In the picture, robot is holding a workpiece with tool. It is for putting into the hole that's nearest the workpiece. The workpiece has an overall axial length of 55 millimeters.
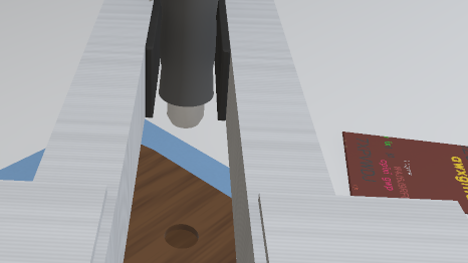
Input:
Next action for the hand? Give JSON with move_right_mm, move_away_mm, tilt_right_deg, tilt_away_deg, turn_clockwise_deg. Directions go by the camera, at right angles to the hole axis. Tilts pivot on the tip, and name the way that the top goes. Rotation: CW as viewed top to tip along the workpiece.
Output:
{"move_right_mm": 0.1, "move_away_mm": 0.0, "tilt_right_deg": 0, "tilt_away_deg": 0, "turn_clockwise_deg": 0}
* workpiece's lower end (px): (185, 120)
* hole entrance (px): (181, 236)
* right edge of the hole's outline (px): (198, 236)
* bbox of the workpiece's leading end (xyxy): [170, 112, 199, 128]
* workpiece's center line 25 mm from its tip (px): (189, 1)
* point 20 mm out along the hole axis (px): (184, 161)
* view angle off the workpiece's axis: 57°
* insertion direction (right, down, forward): [-0.02, 0.90, 0.44]
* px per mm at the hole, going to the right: 4.6
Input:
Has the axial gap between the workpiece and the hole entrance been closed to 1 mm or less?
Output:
no
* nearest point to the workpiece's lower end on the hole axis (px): (185, 120)
